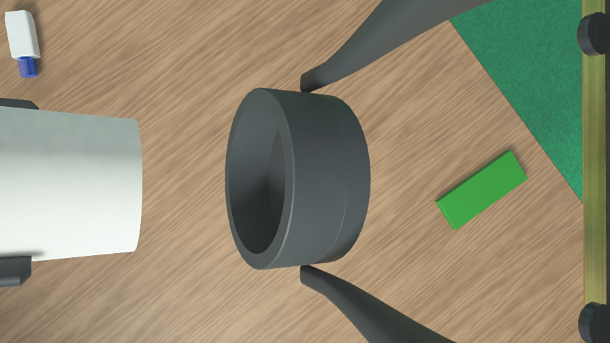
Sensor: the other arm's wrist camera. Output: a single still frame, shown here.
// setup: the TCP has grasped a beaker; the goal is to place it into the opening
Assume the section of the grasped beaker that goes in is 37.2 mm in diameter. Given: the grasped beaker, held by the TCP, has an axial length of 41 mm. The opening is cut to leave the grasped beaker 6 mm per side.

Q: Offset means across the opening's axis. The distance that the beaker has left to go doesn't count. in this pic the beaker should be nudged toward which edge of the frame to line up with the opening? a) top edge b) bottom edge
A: a

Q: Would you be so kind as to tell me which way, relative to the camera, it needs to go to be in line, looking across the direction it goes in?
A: Away from the camera
